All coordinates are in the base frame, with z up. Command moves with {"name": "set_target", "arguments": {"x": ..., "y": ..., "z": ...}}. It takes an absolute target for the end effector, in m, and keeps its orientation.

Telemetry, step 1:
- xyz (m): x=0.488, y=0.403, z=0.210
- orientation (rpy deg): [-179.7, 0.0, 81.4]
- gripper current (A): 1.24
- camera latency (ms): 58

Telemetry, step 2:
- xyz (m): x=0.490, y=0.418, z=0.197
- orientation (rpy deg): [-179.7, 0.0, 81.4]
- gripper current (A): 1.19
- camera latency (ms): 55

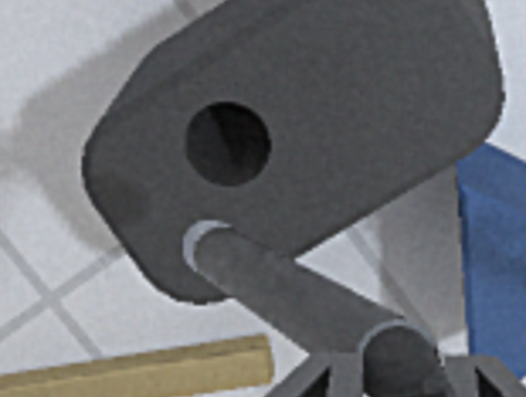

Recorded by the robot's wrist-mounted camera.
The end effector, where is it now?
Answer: x=0.490, y=0.418, z=0.197

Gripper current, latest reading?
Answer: 1.19 A
